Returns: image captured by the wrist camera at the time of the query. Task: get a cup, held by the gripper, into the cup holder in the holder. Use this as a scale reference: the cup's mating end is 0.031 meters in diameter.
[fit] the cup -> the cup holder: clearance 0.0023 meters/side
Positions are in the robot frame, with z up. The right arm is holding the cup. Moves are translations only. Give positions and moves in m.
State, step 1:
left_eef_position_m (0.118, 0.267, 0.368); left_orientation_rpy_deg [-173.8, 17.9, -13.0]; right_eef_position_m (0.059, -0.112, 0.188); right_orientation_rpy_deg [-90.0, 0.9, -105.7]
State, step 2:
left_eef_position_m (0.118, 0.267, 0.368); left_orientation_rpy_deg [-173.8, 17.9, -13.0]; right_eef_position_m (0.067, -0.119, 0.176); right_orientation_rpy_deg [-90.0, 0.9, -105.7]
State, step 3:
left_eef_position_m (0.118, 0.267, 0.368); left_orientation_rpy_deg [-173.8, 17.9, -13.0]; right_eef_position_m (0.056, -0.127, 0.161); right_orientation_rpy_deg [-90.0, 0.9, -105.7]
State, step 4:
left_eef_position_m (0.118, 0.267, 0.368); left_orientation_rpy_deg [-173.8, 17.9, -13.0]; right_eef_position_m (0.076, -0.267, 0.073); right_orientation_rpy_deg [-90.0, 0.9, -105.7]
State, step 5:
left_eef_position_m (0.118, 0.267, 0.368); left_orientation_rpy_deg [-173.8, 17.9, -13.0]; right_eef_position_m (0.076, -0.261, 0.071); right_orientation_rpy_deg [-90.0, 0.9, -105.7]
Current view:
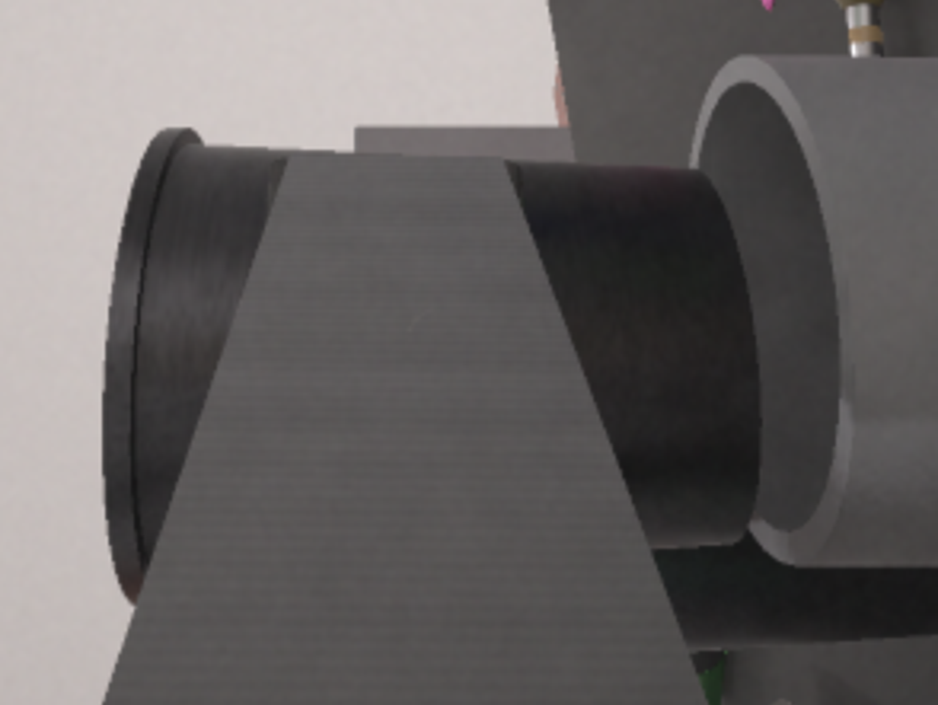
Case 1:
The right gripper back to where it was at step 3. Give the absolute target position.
(0.056, -0.127, 0.161)

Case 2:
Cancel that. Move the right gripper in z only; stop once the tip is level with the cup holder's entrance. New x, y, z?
(0.076, -0.261, 0.068)
